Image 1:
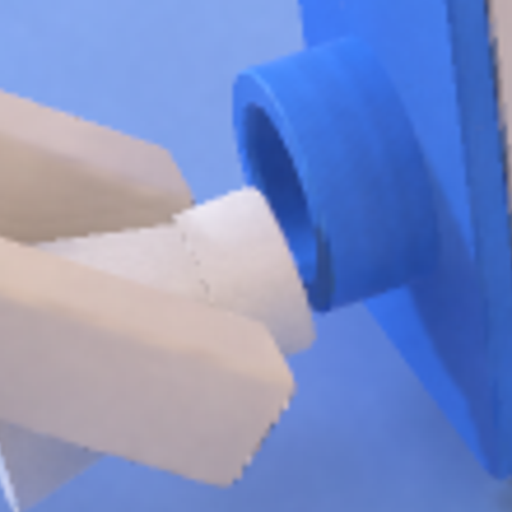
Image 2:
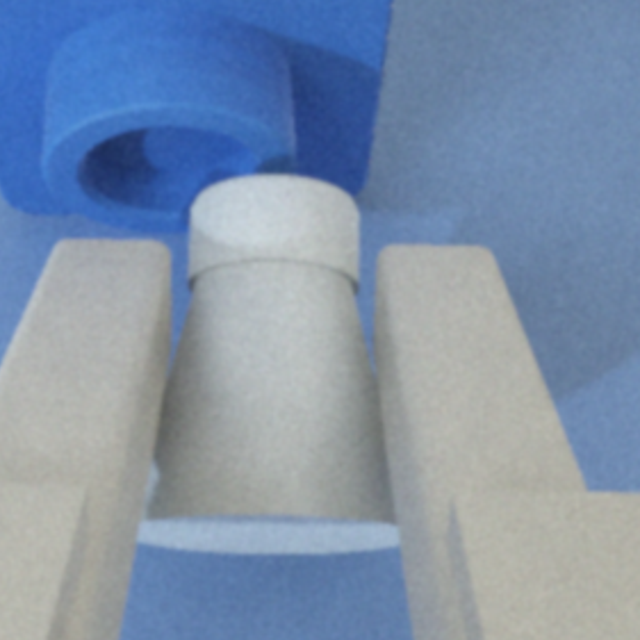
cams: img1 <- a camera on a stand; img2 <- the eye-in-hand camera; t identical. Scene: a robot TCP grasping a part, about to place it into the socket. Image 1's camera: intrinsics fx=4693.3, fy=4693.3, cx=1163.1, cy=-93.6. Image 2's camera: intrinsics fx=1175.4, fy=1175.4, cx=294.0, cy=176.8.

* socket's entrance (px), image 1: (279, 192)
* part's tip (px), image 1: (284, 265)
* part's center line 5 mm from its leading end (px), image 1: (239, 282)
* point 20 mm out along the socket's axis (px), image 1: (103, 251)
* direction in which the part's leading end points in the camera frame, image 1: [0.89, -0.34, 0.31]
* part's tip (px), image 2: (274, 207)
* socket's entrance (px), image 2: (170, 176)
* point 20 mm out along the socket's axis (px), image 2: (171, 345)
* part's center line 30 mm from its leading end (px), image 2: (269, 487)
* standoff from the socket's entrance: 4.1 mm
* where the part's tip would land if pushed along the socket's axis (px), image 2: (273, 175)
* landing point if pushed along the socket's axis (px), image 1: (320, 253)
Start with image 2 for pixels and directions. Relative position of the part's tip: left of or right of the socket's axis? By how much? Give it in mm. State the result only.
right, 11.3 mm
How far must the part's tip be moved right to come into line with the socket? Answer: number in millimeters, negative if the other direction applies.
-11.3
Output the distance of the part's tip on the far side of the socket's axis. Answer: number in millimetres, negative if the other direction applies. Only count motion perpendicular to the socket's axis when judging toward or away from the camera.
+0.6
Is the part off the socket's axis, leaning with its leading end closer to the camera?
yes
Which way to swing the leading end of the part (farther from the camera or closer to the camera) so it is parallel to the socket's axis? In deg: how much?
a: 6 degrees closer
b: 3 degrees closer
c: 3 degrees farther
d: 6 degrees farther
d
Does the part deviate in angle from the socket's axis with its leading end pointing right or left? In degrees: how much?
right, 4 degrees
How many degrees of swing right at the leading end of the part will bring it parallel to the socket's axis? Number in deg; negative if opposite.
-4
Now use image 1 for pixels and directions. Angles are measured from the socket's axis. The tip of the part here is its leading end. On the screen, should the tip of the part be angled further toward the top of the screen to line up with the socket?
No
